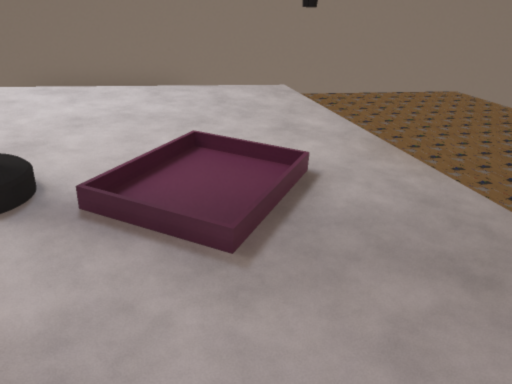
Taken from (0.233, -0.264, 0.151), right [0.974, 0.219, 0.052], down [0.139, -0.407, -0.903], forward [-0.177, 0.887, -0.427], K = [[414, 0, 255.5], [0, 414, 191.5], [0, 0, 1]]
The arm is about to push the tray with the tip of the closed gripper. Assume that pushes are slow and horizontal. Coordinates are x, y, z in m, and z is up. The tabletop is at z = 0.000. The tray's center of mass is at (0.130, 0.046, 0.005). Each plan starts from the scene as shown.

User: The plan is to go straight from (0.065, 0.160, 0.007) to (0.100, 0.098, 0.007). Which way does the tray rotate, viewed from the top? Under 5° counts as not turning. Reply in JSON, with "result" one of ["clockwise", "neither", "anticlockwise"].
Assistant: {"result": "clockwise"}

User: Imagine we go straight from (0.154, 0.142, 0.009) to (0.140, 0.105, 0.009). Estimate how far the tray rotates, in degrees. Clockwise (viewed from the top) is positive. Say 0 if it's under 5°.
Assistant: 0

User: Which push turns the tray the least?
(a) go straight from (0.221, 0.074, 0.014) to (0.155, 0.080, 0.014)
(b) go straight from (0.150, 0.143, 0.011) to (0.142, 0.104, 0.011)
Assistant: (b)
